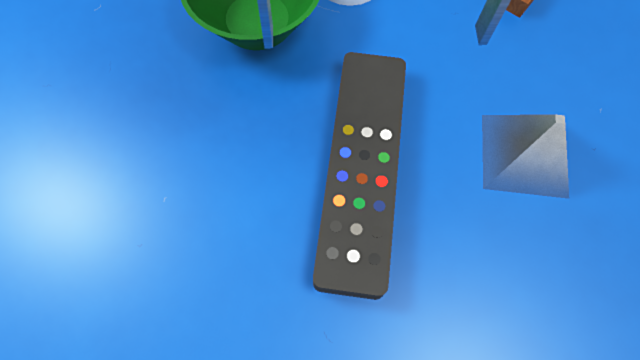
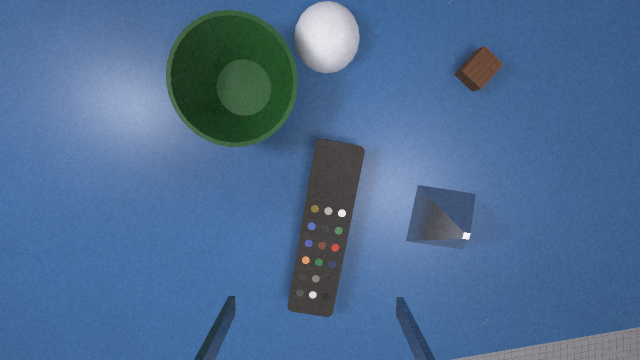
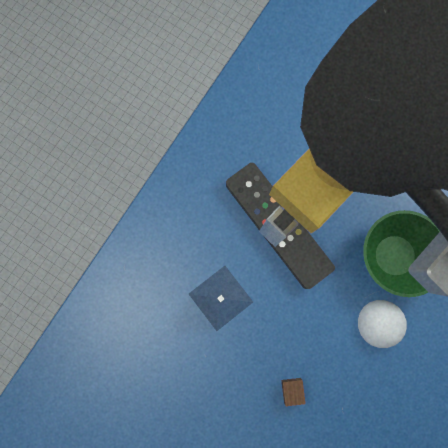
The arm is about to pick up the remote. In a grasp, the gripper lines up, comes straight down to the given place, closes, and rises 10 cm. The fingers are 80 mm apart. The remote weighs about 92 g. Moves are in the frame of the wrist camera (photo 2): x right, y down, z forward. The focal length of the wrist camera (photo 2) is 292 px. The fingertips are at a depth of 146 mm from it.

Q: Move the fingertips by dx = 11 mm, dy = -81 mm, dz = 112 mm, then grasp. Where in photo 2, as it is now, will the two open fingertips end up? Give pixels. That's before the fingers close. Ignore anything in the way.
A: (284, 158) and (375, 159)

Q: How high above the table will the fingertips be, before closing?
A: 6 mm

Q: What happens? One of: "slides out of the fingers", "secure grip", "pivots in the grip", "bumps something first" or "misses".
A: secure grip

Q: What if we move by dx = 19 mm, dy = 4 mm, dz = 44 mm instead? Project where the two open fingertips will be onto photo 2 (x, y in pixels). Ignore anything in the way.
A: (285, 282) and (408, 283)

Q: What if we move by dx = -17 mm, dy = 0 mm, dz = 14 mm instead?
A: (211, 293) and (358, 294)
